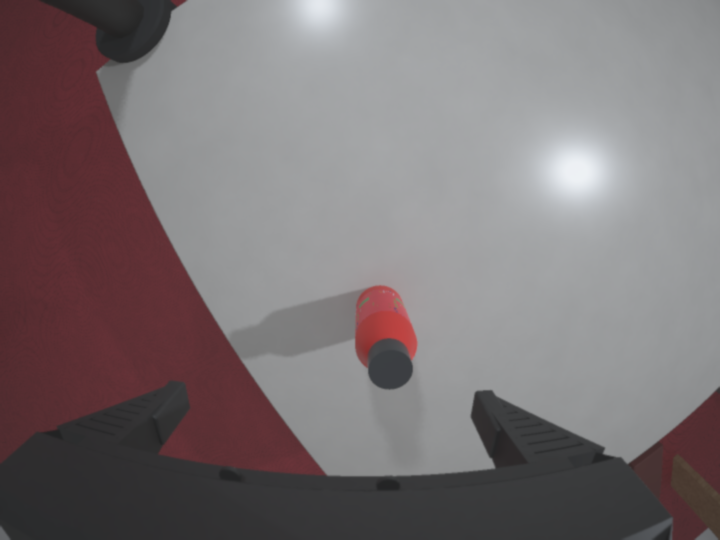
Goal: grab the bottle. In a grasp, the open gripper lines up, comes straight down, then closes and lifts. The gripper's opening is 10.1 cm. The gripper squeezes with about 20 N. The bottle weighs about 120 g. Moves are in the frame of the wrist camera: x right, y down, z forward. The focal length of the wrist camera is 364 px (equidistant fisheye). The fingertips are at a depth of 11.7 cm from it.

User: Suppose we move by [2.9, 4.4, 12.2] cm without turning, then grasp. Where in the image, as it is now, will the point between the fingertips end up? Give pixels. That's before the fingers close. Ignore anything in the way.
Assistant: [385, 401]

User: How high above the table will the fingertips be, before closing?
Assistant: 11.0 cm

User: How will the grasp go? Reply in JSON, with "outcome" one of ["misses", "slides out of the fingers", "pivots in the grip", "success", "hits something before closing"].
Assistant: {"outcome": "misses"}

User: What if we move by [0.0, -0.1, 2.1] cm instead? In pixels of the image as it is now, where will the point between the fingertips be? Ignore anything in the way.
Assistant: [330, 384]

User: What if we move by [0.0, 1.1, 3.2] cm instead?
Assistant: [333, 402]

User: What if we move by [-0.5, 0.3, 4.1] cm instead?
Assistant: [322, 379]

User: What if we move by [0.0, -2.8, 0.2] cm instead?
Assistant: [325, 326]
